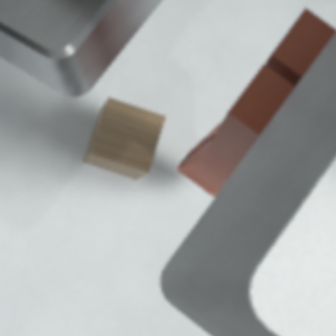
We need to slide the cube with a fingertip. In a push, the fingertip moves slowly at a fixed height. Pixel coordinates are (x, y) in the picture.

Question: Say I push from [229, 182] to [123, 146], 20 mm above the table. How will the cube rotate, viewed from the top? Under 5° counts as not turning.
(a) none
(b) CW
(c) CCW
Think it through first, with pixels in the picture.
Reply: In the picture, it goes mostly left.
The center of mass is at [122, 139]. Projected to the push's height, it's at [126, 136].
The push's line passes below the center of mass.
Pushing left, below the center of mass, turns it clockwise.
Answer: b
